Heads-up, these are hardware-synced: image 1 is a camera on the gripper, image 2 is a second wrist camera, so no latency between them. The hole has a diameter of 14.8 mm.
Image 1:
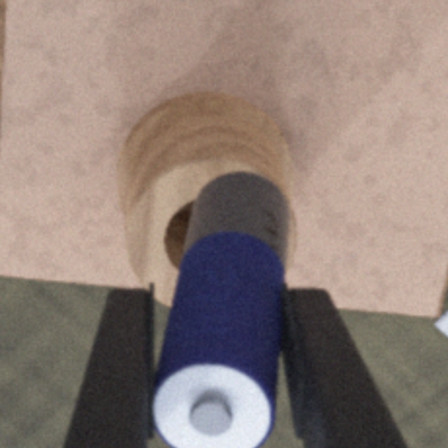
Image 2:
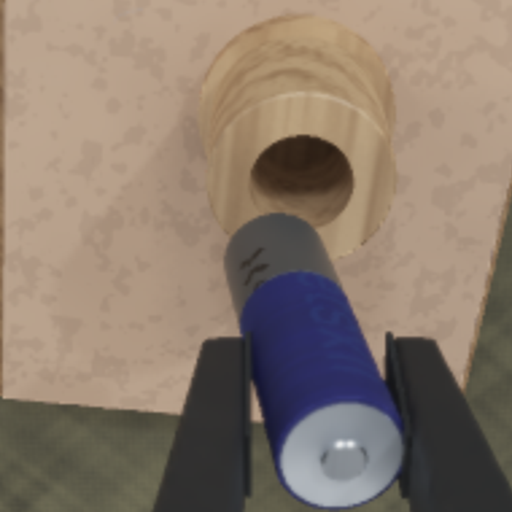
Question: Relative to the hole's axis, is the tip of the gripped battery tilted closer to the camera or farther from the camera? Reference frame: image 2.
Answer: Farther
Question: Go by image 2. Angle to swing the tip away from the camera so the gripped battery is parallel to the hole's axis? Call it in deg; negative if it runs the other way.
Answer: -3
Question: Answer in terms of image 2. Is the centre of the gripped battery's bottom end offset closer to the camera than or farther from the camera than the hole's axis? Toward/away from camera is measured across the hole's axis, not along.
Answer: Farther
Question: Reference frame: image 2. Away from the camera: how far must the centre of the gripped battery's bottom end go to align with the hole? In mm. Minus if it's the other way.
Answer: -7.5
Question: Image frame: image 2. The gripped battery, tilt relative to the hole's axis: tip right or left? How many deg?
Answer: Left, 8 degrees
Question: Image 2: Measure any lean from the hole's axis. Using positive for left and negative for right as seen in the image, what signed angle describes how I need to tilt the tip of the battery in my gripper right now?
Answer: -8°
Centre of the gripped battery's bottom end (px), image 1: (241, 214)
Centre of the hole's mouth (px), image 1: (211, 240)
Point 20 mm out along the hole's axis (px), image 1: (217, 298)
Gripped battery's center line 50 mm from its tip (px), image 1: (211, 413)
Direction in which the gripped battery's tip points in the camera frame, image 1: [0.15, -0.51, 0.85]
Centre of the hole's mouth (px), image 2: (301, 183)
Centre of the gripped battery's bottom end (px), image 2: (274, 259)
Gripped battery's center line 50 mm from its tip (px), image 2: (342, 456)
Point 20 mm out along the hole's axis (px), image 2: (306, 250)
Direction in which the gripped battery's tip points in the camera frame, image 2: [-0.10, -0.48, 0.87]
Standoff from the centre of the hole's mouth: 8.1 mm
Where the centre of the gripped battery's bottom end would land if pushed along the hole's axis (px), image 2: (273, 233)
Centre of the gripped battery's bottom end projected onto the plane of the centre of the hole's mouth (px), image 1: (237, 194)
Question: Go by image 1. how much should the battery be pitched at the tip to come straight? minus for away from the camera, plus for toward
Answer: -3°
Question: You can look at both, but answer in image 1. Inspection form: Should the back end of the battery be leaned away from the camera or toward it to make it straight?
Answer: The back end should be leaned 3° toward the camera.
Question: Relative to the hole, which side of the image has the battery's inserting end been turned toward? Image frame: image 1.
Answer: Right
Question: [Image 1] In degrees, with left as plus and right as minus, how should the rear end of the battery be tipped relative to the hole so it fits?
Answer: -8°
